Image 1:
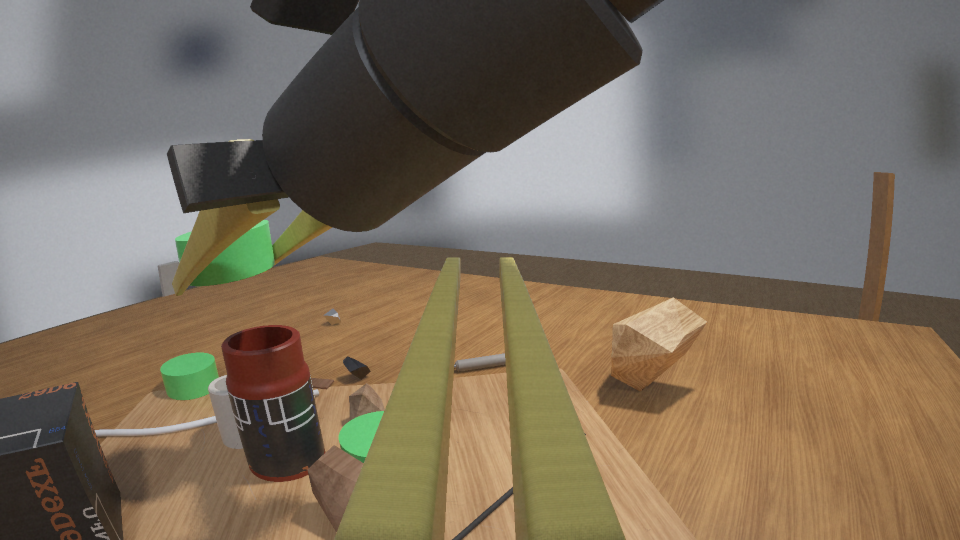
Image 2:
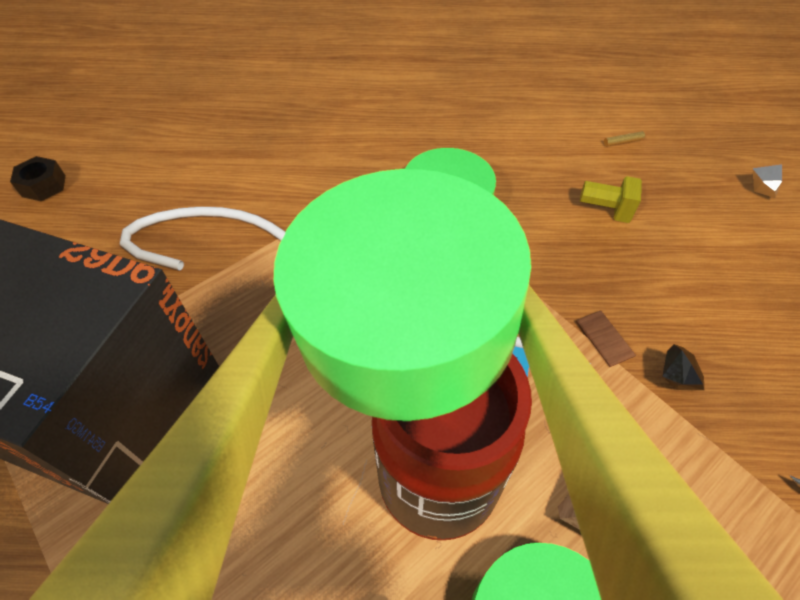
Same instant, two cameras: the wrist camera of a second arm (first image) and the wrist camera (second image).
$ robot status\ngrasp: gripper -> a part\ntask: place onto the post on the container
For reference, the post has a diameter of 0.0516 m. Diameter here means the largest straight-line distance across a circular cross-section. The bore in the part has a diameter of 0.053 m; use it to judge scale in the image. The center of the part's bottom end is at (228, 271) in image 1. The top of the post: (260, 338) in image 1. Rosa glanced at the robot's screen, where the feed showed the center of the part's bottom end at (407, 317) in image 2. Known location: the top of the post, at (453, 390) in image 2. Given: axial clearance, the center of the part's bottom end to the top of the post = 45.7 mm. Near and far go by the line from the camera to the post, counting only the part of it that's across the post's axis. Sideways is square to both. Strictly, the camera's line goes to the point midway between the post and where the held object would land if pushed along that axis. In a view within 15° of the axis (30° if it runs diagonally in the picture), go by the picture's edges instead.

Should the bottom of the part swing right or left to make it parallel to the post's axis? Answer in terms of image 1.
left

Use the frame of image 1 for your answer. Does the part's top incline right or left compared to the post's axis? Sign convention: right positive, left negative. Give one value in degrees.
-2.8

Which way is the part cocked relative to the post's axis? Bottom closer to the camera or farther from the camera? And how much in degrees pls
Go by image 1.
farther, 1.5 deg

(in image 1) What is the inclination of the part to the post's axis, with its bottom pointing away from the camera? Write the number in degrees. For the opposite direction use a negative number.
1.5

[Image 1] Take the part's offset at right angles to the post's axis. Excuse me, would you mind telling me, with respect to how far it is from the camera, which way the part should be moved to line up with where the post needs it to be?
Farther from the camera
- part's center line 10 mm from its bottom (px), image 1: (225, 254)
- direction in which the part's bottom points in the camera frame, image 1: [0.06, 0.96, 0.27]
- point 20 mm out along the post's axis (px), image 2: (457, 361)
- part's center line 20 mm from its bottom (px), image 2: (402, 269)
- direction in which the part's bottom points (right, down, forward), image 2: [0.06, 0.58, 0.81]
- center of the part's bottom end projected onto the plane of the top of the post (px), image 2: (406, 393)
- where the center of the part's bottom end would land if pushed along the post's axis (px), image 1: (241, 345)
